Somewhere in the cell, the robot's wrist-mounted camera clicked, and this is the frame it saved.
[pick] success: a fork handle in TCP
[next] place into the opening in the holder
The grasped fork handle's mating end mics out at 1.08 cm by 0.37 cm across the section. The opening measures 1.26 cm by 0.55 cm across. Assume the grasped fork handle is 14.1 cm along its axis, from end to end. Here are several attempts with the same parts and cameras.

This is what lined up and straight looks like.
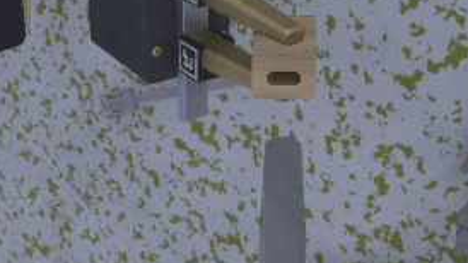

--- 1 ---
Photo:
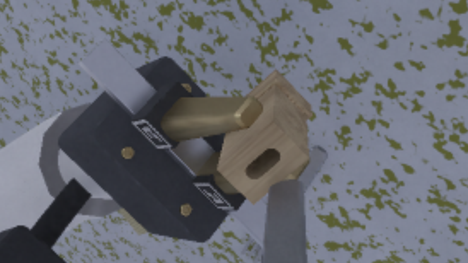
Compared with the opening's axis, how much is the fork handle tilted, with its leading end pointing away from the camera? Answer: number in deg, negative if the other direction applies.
5

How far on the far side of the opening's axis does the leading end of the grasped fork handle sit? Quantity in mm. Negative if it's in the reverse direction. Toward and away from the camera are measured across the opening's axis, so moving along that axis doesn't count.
6
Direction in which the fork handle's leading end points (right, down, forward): [0.04, -0.19, 0.98]
